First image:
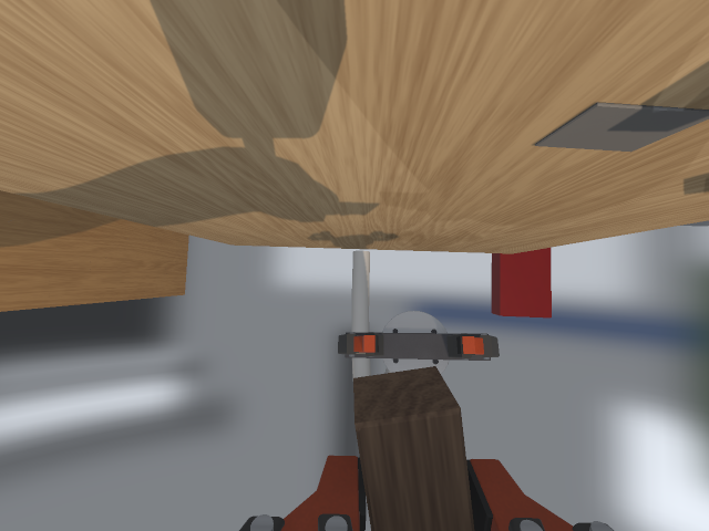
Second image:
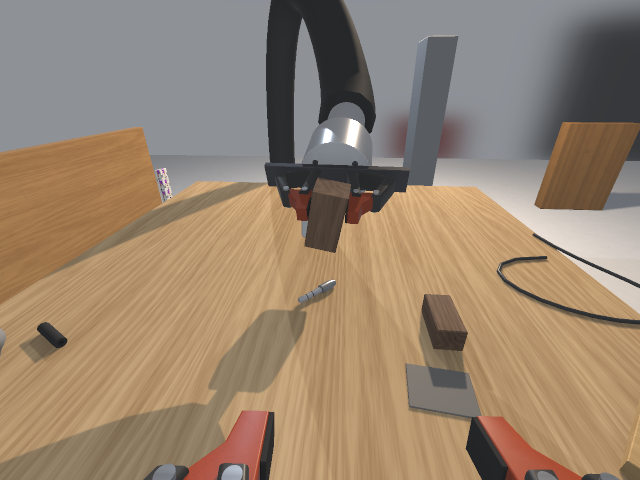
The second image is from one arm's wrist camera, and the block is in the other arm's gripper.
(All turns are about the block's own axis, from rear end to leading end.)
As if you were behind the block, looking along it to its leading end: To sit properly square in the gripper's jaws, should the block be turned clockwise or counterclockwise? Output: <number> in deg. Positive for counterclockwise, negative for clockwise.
-11

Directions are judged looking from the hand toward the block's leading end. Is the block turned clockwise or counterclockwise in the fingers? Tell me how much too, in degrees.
counterclockwise, 11 degrees

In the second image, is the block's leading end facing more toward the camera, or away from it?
toward

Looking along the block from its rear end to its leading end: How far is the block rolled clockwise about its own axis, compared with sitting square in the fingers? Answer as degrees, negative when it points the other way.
-11

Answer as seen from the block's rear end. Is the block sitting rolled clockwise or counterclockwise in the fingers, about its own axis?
counterclockwise
